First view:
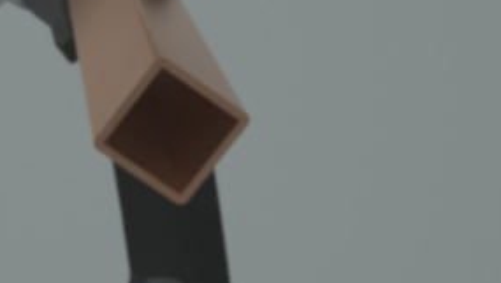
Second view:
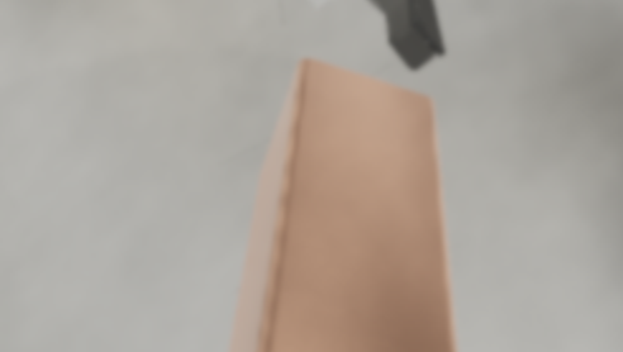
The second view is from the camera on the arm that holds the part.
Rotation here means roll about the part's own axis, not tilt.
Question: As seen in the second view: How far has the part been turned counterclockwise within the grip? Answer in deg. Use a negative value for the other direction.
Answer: -18
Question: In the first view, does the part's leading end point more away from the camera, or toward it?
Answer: toward
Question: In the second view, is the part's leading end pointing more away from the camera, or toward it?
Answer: away
